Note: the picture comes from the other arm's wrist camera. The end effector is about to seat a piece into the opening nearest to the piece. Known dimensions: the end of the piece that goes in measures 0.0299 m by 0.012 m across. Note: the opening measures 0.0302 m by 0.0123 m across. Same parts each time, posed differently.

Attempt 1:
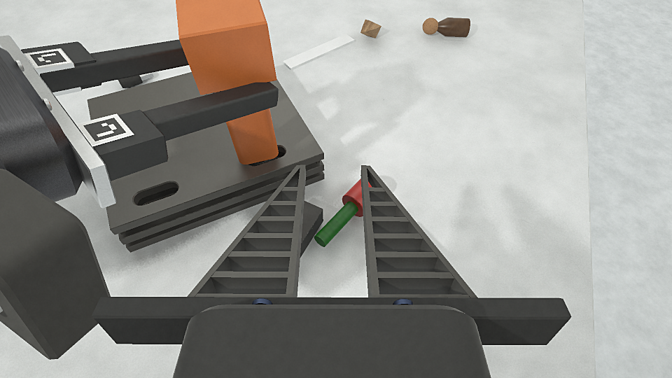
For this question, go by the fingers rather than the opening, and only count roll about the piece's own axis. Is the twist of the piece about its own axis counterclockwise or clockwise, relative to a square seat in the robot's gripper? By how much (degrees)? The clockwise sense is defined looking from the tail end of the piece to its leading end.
Clockwise, 27°
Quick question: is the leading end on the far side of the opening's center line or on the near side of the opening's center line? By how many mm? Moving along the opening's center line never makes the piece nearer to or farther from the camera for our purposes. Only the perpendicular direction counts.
Near side, 1 mm
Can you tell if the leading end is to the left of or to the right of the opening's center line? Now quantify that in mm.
Left, 5 mm

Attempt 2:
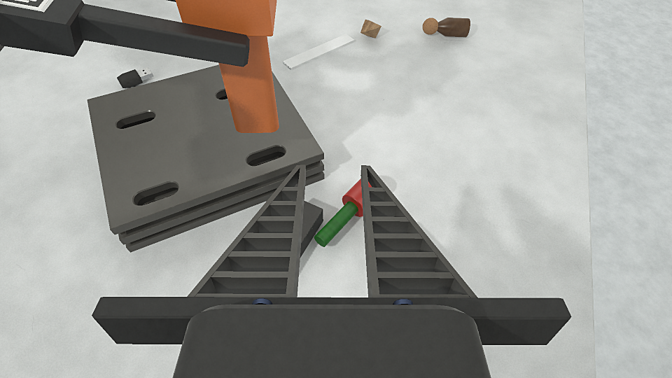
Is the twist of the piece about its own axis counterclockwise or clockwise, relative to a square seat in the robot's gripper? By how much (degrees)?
Clockwise, 6°
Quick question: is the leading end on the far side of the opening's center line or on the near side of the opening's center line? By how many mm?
Near side, 1 mm
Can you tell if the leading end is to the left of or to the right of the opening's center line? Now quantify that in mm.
Left, 2 mm
